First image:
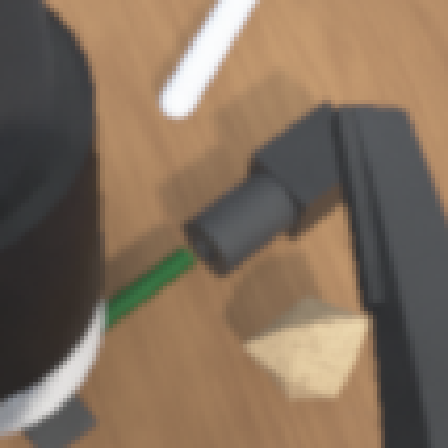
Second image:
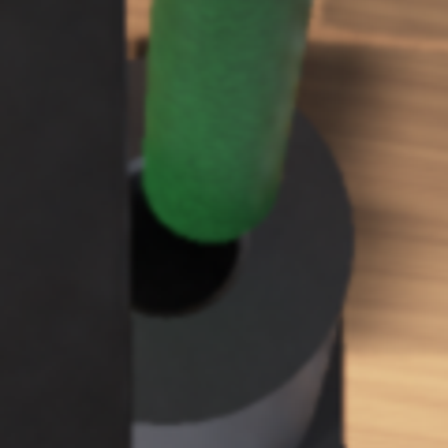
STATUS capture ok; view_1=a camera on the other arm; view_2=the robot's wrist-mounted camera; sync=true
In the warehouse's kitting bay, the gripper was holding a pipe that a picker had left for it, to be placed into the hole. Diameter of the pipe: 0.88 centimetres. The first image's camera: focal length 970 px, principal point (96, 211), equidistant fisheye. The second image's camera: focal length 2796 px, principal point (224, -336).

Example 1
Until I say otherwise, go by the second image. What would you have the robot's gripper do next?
Shift the pipe 0.0026 m to the left and 0.0026 m toward the viewer. Then slide it straight in.

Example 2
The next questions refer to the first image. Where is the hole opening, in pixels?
(205, 249)

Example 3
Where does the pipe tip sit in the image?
(188, 255)

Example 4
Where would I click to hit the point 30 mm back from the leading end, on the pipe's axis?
(122, 304)

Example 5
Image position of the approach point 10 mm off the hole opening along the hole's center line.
(183, 265)

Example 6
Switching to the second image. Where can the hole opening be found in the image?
(166, 234)

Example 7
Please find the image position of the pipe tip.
(211, 174)

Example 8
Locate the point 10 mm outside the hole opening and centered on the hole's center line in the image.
(169, 188)

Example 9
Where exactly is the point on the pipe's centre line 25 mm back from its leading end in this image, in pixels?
(227, 36)

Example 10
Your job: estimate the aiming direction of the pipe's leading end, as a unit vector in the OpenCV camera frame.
[-0.04, 0.47, 0.88]

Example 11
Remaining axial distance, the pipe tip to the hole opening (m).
0.0054 m

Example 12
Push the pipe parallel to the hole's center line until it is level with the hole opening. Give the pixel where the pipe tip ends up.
(209, 199)

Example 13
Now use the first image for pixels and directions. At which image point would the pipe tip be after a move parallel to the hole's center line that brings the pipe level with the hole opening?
(199, 247)

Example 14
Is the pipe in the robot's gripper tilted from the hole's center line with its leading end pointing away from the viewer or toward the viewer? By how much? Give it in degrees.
0.0°
